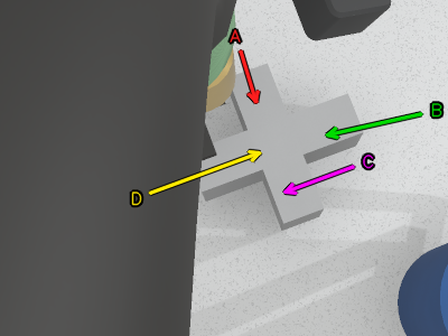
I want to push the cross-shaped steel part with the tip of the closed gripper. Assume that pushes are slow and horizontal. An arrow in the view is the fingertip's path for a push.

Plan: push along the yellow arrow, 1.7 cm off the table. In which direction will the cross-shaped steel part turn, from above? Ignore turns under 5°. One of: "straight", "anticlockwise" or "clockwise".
straight
